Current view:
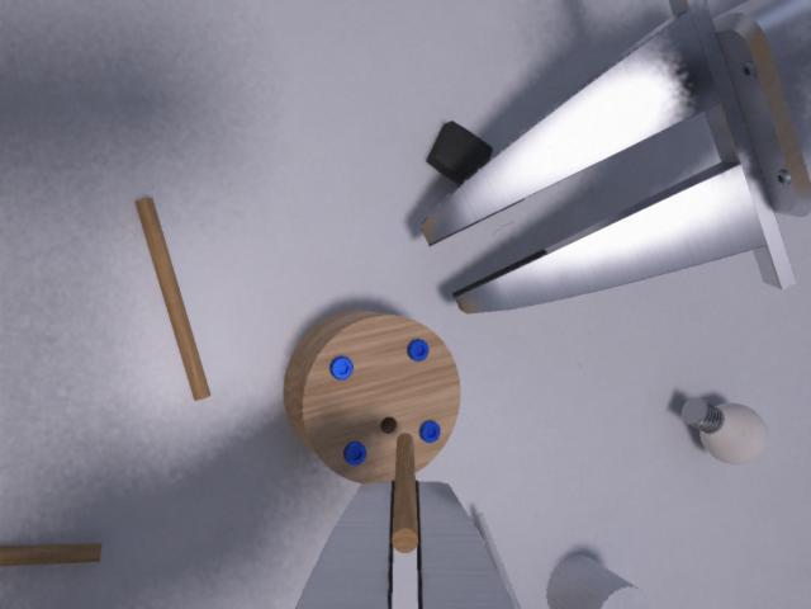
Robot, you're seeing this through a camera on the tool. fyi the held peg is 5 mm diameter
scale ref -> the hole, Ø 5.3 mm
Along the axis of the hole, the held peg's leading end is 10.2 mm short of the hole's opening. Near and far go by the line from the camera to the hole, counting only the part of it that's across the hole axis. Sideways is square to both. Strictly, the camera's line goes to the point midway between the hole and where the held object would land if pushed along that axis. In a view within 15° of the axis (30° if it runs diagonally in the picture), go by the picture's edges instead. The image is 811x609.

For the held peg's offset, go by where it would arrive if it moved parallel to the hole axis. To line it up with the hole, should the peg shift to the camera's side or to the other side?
the camera's side

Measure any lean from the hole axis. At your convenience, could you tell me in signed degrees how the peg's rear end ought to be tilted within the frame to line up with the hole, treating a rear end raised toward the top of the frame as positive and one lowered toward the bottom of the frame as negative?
+15.3°

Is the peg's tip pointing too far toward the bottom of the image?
No

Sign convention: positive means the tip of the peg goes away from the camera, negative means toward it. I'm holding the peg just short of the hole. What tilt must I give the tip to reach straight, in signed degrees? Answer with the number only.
-18.8

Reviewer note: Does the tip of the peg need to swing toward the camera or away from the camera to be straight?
The tip needs to swing 18.8° toward the camera.
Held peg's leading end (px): [405, 441]
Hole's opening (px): [388, 425]
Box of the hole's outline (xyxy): [380, 416, 396, 433]
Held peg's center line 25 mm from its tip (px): [405, 473]
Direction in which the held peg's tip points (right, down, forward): [0.00, -0.10, 0.99]
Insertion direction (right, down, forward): [-0.41, -0.05, 0.91]
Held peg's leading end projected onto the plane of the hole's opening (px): [391, 433]
